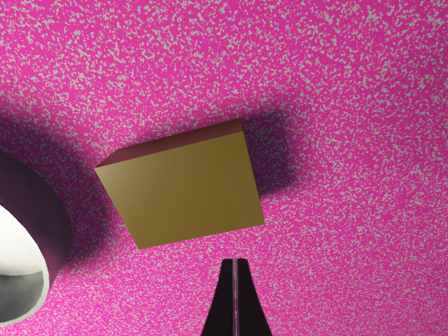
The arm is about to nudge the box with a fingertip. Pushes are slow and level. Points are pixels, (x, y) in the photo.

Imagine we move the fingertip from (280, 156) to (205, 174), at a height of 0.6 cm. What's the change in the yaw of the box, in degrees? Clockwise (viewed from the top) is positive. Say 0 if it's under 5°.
0
